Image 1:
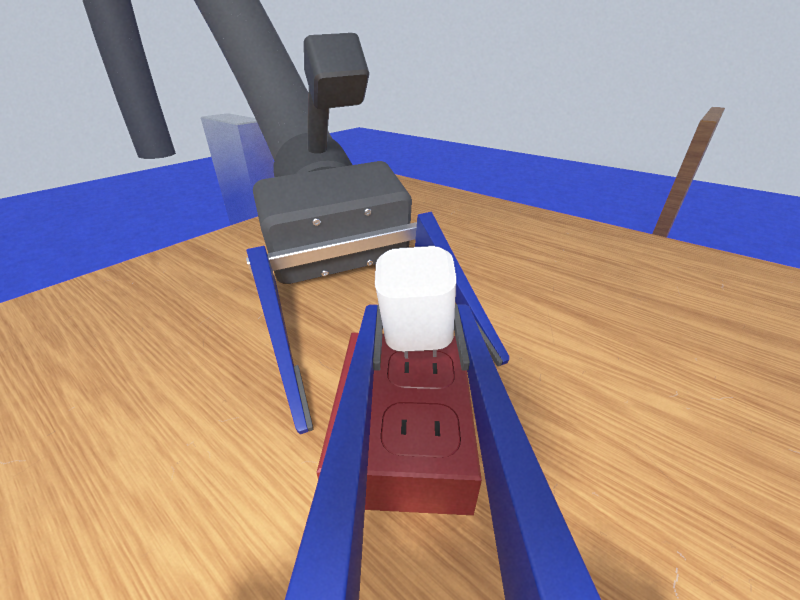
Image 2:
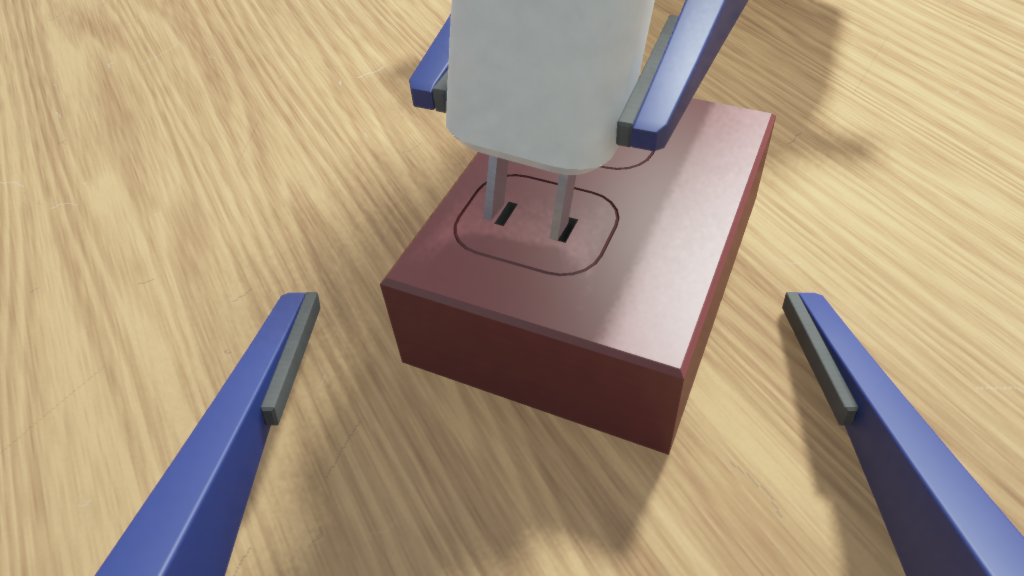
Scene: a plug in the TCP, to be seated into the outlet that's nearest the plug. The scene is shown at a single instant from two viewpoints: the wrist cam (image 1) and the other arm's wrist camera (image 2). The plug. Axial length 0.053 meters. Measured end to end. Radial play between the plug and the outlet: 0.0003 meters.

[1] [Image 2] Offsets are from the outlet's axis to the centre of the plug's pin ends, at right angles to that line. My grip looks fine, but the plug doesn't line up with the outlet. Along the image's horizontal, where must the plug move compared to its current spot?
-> To the right of it.
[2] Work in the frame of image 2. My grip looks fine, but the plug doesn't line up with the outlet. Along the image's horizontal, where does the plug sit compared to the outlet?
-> To the left of it.
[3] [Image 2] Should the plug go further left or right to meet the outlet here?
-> right
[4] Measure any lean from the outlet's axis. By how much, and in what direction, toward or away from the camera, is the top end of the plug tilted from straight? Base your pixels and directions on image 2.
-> 10° away from the camera
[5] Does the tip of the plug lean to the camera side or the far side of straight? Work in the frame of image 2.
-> It leans to the camera side, by 10°.
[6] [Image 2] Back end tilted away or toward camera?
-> away
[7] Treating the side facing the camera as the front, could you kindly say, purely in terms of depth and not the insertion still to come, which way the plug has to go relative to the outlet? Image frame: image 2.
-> Toward the back
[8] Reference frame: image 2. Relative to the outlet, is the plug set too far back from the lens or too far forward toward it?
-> Too far forward toward the lens, 5.0 mm.
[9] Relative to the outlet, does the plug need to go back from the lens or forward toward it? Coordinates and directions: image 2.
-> Back from the lens, 5.0 mm.
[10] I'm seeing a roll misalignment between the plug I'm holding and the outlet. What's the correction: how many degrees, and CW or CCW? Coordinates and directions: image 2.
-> 3° CW
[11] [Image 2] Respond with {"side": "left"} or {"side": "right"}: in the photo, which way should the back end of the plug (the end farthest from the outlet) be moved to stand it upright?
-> {"side": "left"}
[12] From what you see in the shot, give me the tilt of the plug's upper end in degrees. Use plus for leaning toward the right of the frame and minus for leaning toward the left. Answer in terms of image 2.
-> 9°
